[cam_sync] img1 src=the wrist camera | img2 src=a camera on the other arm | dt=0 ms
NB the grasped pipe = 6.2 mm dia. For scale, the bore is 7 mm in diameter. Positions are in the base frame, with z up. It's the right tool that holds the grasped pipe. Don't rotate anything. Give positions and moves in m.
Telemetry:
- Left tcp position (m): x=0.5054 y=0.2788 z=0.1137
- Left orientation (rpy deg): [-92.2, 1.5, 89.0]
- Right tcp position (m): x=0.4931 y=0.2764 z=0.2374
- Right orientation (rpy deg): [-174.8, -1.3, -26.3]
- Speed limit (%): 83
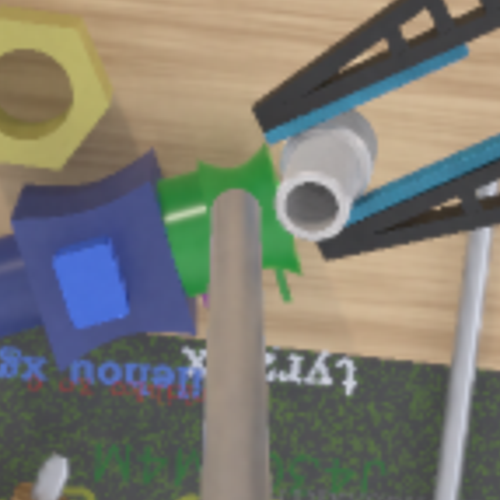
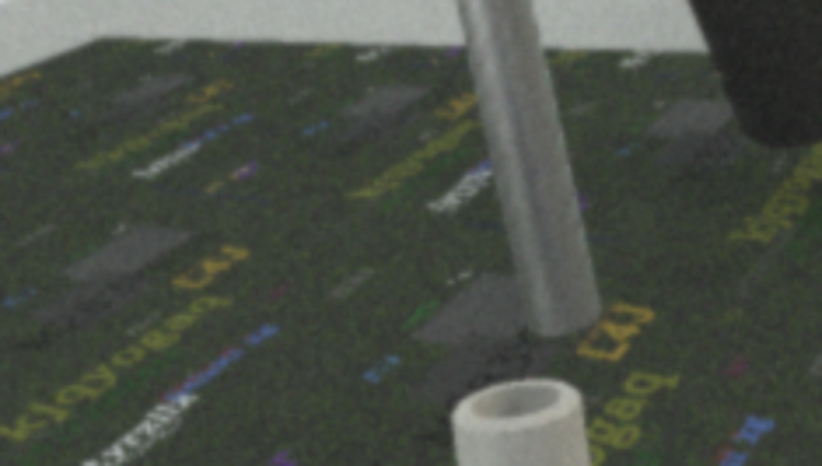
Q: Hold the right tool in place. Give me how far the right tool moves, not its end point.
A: x=0.0000 y=0.0000 z=0.0000
